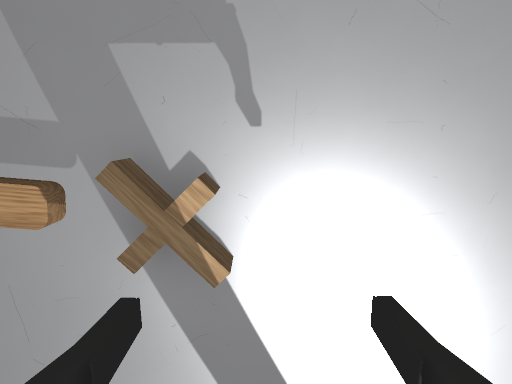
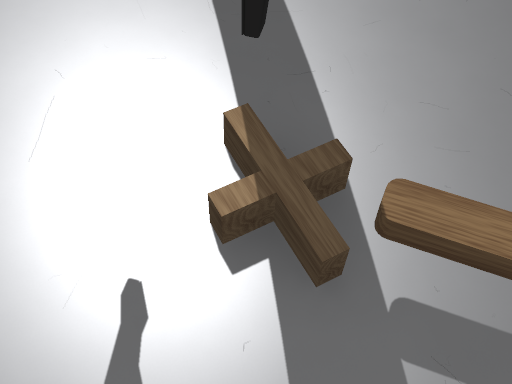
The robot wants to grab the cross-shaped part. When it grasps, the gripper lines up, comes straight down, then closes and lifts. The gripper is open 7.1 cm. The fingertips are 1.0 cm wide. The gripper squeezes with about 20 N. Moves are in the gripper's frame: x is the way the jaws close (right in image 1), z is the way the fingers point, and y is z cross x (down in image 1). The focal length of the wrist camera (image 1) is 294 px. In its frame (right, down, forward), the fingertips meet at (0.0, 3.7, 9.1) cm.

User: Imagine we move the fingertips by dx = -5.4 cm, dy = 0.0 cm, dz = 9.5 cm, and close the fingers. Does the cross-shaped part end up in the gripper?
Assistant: Yes

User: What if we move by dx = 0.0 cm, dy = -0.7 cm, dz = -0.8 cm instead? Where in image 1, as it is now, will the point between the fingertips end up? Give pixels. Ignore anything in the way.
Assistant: (255, 304)

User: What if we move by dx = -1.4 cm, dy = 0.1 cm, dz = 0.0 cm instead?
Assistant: (211, 316)

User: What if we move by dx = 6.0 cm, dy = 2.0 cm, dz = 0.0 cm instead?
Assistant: (444, 367)

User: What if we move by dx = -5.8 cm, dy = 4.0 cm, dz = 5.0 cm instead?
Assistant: (139, 325)
